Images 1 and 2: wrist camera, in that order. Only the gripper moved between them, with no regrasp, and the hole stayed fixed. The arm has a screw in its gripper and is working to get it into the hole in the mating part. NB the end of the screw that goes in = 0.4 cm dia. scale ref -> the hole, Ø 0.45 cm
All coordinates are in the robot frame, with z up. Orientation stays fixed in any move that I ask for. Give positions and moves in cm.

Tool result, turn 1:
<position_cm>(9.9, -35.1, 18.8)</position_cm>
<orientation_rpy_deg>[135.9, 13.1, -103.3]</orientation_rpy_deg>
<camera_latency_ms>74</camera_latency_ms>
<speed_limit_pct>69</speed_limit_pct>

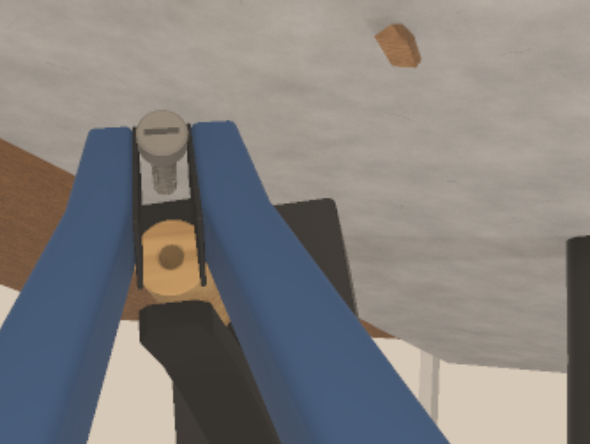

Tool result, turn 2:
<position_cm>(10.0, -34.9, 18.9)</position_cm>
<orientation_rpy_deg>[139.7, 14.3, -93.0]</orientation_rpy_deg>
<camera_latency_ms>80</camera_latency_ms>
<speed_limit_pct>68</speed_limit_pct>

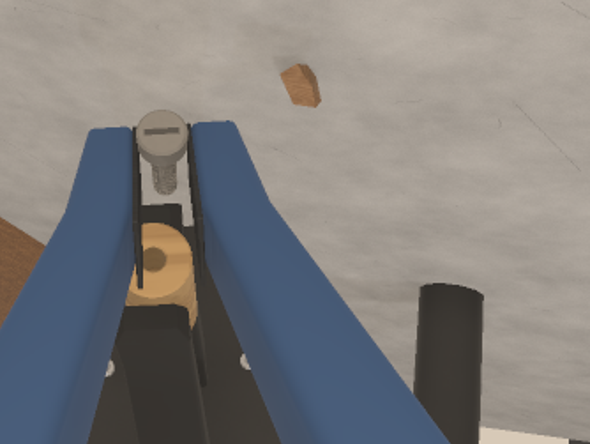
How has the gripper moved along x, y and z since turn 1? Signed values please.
(0.1, 0.2, 0.1)
